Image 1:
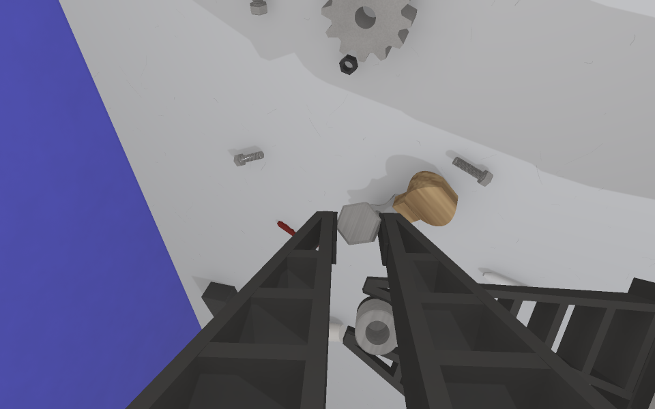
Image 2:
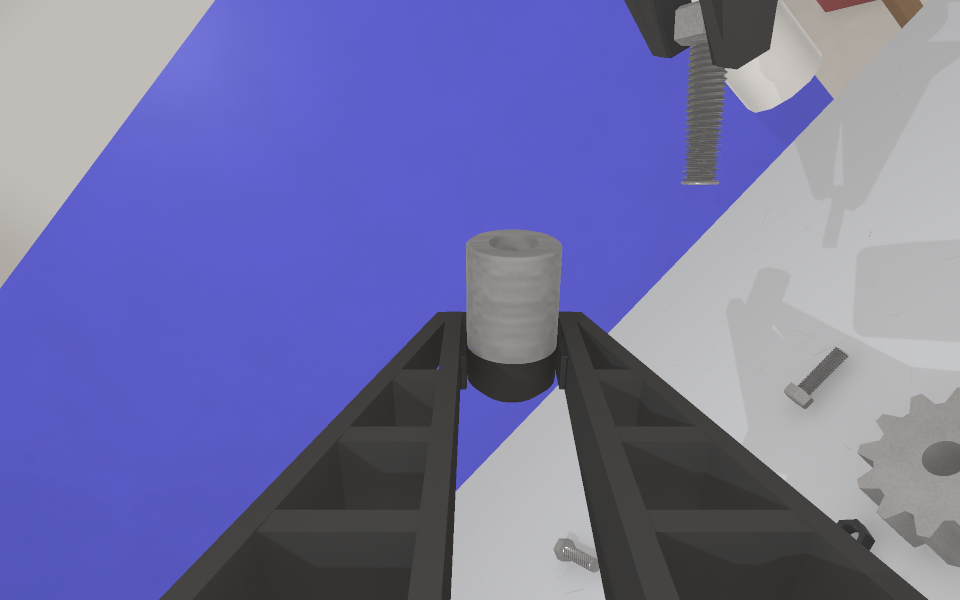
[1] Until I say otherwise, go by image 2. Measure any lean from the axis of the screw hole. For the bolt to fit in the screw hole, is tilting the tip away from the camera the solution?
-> Yes
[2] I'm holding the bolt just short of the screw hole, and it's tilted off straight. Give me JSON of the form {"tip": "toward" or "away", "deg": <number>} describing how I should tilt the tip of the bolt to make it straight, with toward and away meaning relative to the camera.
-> {"tip": "away", "deg": 10}
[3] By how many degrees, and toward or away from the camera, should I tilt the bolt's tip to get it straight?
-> 10 degrees, away from the camera.
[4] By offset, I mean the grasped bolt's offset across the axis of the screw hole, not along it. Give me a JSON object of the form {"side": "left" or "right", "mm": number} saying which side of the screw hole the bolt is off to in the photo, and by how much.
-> {"side": "right", "mm": 26.7}
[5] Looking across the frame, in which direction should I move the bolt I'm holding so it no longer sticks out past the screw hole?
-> To the left.
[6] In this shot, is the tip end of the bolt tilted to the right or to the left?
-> It's tilted to the right.
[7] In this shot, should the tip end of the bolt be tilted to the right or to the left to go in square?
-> It should be tilted to the left.
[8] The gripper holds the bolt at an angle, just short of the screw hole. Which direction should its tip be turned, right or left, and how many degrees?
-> Left, 3 degrees
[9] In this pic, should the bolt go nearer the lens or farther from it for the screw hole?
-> Nearer
